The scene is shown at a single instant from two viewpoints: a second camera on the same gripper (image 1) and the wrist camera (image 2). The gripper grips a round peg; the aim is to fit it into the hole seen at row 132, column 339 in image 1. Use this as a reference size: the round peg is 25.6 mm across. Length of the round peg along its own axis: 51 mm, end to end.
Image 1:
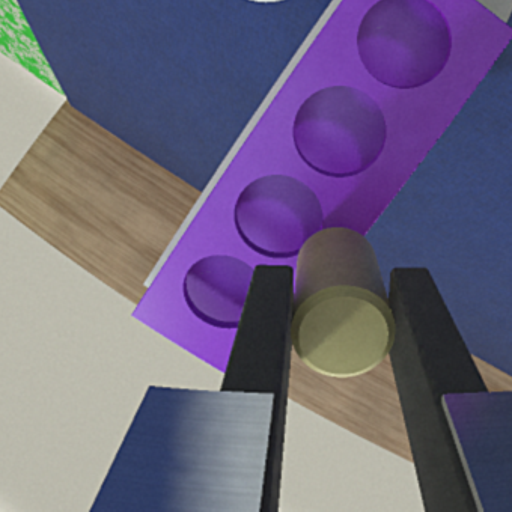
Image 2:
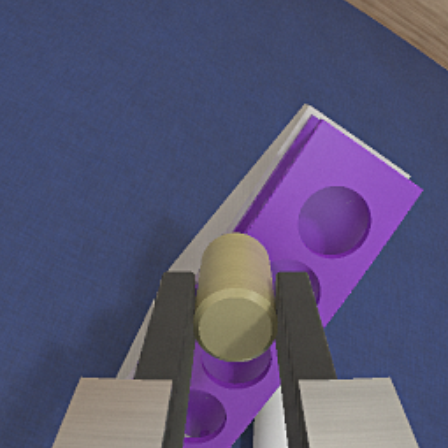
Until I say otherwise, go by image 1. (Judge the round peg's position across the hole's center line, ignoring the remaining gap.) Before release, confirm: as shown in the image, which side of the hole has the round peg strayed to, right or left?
Left
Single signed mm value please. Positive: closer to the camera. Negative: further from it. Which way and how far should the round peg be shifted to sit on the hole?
42.5
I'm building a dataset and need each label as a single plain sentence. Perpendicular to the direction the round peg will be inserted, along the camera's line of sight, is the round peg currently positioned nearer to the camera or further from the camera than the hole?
It is positioned further from the camera.
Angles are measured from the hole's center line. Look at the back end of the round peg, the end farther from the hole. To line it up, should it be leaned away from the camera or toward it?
Away
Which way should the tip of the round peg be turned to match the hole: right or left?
Right
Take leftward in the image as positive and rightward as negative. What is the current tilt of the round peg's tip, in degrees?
2°
